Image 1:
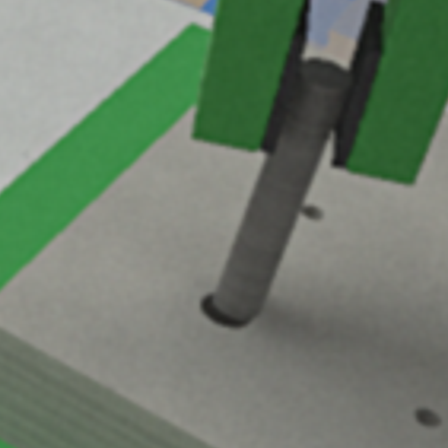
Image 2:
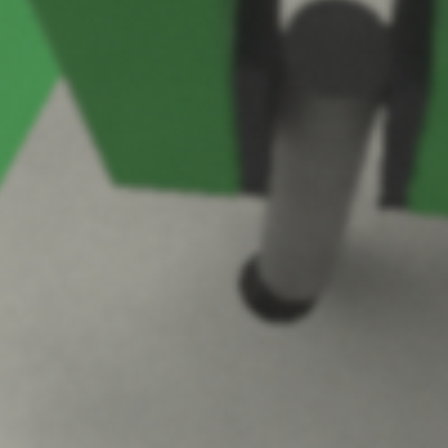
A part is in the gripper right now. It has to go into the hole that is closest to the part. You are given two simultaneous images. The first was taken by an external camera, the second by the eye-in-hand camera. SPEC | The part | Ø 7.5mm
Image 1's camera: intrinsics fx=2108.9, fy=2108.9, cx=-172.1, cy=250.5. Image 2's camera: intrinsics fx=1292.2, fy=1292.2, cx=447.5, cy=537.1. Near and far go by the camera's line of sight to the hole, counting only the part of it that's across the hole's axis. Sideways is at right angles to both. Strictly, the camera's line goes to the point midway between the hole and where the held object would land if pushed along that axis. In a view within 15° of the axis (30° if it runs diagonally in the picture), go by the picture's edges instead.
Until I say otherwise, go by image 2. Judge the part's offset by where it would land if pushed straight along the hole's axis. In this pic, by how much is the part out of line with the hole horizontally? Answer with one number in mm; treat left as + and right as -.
-1.2 mm
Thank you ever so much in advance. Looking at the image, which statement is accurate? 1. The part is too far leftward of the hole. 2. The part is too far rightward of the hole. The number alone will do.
2
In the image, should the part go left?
Yes
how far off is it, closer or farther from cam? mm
farther, 2.4 mm
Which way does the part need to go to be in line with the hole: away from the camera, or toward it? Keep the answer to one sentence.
It needs to go toward the camera.
